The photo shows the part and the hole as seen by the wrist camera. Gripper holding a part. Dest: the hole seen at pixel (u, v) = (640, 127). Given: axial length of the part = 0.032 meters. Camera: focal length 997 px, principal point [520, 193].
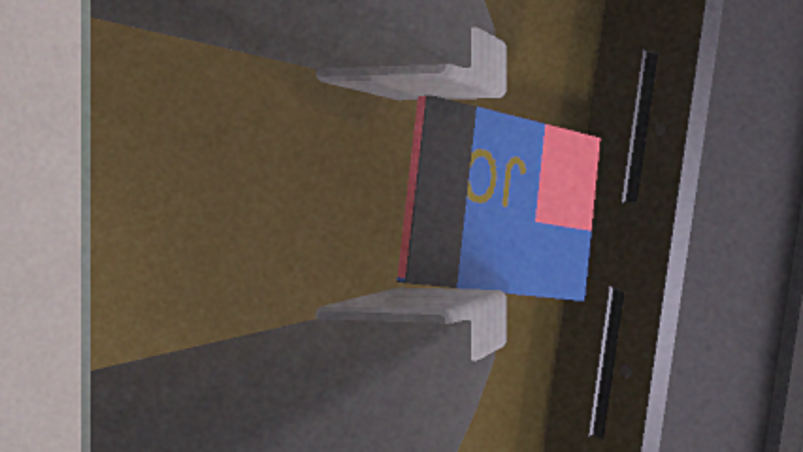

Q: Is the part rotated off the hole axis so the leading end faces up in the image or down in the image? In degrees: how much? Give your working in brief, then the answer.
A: Leading end at [588, 218]
30 mm back along its center line: [424, 190]
If it were straight, that would be at [423, 207]
The difference has a component of 17.3 px up in the image
At about 7.84 px/mm, that's 17.3 / 7.84 = 2.2 mm
Its tail end leans asin(2.2 / 30) = 4° that way, so its leading end points down in the image
Answer: 4° down
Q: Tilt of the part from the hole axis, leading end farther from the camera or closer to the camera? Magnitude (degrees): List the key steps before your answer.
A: Leading end at [588, 218]
30 mm back along its center line: [424, 190]
If it were straight, that would be at [423, 207]
The difference has a component of 1.8 px farther from the camera
At about 4.68 px/mm, that's 1.8 / 4.68 = 0.4 mm
Its tail end leans asin(0.4 / 30) = 1° that way, so its leading end points closer to the camera
Answer: 1° closer
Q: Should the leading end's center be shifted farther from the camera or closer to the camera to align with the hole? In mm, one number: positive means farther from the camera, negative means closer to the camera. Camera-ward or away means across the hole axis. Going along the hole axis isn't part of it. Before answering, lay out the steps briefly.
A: Leading end at [588, 218], hole at [640, 127]
Gap along the axis ≈ 16.1 mm
Pushed straight in, it lands at [659, 223]
Its miss has a component of 30.9 px closer to the camera
Scale that way ≈ 4.75 px/mm
Offset = 30.9 / 4.75 = 6.5 mm
Answer: 6.5
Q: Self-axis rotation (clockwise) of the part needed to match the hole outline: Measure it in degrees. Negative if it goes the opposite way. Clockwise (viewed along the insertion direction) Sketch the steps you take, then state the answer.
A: Across its leading end, its midline runs from [580, 300] to [596, 138]
Matched to the hole, that would run from [572, 298] to [603, 138]
So it's rolled about 7° counterclockwise
Answer: 7
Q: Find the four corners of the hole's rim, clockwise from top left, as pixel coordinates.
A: [644, 51], [656, 52], [635, 202], [623, 200]
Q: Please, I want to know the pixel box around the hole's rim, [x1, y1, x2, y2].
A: [623, 51, 656, 202]
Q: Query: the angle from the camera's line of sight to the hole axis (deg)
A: 42
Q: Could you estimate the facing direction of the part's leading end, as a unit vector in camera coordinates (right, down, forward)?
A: [0.74, 0.14, 0.66]
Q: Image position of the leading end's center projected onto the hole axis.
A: [569, 115]
